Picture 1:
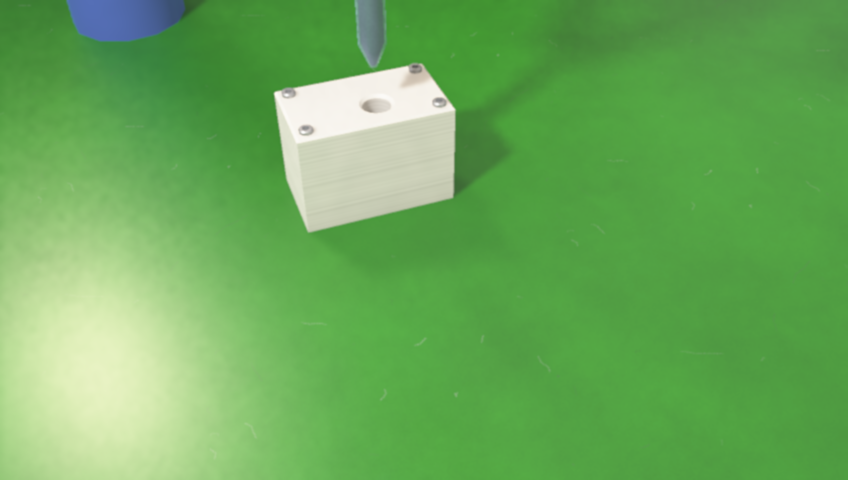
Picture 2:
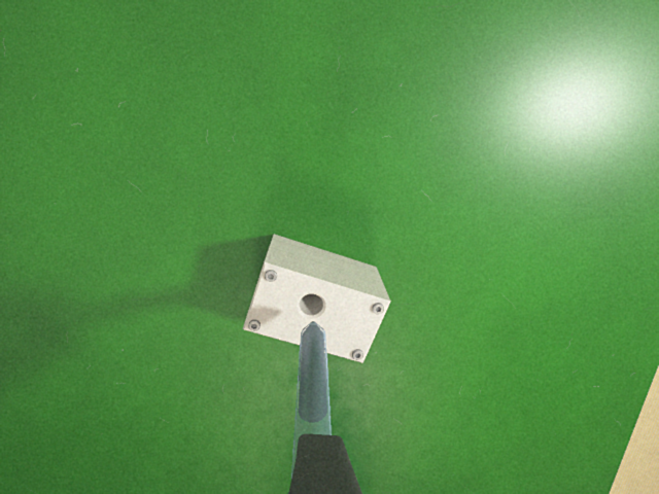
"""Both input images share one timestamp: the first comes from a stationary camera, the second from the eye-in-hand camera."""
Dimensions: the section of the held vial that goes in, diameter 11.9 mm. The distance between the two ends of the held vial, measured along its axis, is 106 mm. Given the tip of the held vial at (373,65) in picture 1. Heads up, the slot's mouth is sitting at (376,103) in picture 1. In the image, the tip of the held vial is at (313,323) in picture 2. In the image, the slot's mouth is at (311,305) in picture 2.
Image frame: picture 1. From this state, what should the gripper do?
Shift the held vial 0.6 mm right and 1.0 mm farther from the camera. Then push it straight in.

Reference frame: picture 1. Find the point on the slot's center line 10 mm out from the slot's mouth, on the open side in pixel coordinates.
(375,83)

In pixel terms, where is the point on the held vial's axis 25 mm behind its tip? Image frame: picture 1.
(370,12)

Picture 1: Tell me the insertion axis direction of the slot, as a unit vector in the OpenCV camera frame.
[0.00, 0.74, 0.67]

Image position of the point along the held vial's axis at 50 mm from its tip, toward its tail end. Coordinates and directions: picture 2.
(312,394)

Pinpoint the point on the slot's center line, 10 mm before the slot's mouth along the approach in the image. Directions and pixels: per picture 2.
(311,315)

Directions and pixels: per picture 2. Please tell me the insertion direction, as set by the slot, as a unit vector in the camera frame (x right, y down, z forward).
[-0.04, -0.33, 0.94]

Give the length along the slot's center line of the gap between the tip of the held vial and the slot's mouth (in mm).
19.5 mm

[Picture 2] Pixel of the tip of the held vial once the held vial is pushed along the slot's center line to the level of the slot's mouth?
(313,305)

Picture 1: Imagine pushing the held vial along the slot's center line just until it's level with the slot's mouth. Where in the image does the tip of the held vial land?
(375,104)
